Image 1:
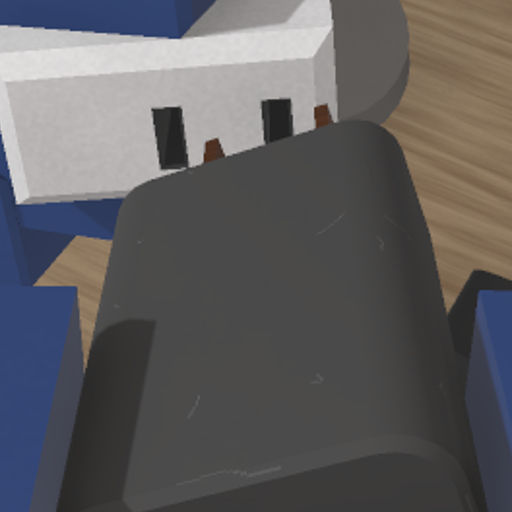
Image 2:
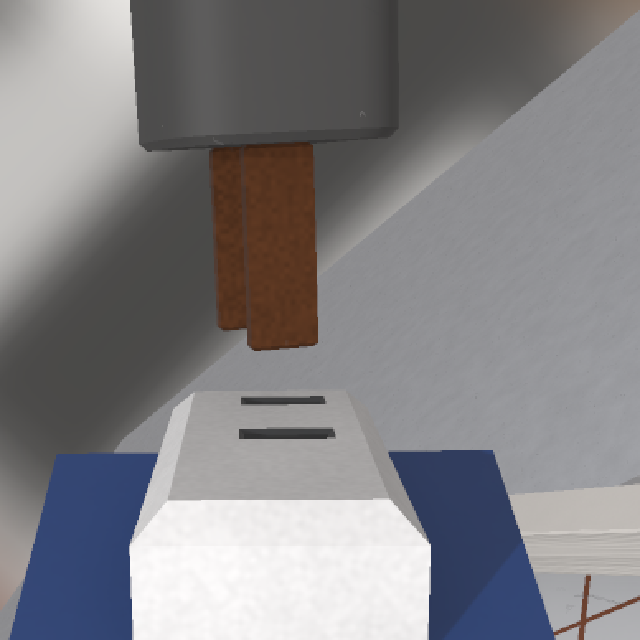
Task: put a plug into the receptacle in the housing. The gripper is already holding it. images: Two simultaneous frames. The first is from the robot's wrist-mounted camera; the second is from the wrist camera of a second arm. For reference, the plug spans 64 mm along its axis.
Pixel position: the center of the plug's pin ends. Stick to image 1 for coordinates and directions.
[274, 145]
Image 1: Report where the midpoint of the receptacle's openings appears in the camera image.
[224, 134]
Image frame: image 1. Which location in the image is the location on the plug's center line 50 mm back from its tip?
[275, 448]
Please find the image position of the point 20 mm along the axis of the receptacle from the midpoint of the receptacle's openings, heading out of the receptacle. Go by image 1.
[218, 228]
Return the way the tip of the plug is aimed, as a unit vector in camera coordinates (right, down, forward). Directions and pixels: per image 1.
[0.05, -0.52, 0.86]
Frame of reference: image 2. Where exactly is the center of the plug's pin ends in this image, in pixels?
[265, 337]
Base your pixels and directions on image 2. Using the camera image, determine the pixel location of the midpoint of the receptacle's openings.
[284, 415]
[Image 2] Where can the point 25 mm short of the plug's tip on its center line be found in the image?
[255, 69]
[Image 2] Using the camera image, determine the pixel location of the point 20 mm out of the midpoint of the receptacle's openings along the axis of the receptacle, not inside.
[284, 197]
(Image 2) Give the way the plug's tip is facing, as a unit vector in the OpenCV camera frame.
[0.05, 0.97, 0.22]
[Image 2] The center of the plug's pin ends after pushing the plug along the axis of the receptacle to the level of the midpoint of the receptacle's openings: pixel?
[265, 401]
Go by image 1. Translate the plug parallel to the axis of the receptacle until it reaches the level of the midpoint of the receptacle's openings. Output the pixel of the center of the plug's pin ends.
[274, 118]
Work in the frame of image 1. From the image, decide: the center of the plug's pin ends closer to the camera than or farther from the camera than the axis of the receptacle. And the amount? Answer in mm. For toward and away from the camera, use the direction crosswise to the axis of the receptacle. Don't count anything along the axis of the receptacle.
Closer, 2.4 mm
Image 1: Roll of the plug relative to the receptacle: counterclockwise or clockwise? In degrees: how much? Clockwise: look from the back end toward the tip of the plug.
Counterclockwise, 15°
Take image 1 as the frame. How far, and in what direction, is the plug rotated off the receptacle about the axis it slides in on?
15 degrees counterclockwise
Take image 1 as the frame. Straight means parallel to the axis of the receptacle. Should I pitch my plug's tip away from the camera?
No.
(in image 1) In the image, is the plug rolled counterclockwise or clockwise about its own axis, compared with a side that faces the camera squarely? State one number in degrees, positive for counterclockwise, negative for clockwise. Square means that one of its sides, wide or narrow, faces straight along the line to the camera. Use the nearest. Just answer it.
19
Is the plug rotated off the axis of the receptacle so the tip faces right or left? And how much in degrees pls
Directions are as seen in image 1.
0°
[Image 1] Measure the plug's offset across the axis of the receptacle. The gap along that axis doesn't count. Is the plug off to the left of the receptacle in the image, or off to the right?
It's off to the right.
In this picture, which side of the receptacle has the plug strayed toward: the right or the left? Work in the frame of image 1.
It has strayed toward the right.
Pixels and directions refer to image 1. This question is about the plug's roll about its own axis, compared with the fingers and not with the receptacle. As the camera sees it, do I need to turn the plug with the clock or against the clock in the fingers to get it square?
with
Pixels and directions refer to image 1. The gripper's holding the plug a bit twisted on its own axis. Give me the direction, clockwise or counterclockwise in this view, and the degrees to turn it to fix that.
Clockwise, 20°
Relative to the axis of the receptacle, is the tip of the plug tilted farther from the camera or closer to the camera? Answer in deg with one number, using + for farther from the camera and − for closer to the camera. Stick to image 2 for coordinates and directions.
0
